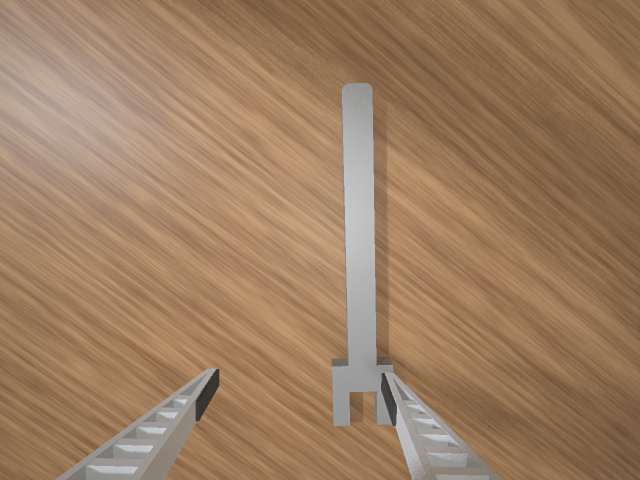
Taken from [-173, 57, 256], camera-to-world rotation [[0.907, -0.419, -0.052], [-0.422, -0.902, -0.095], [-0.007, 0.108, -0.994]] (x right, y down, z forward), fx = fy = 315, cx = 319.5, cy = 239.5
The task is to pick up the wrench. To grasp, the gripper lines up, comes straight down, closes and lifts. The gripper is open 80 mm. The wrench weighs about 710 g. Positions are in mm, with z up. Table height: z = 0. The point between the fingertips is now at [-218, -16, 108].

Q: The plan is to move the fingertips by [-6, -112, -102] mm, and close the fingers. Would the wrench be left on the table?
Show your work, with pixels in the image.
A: Open fingertips: [311, 427] and [405, 430]
Their height above the table: 6 mm
Way in: clear.
Between the pads: nothing. They close 3 mm to the side of it.
Answer: Yes.

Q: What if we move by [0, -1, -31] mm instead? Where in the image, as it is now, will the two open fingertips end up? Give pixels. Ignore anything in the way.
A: [237, 350] and [372, 353]

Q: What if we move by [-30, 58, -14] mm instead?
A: [127, 290] and [279, 294]

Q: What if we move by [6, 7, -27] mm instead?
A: [238, 336] and [377, 340]

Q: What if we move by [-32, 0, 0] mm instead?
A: [163, 402] and [323, 405]

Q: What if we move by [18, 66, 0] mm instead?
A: [190, 241] and [359, 245]

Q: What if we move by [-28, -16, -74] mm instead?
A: [228, 356] and [336, 359]

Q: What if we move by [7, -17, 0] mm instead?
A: [247, 399] and [407, 403]
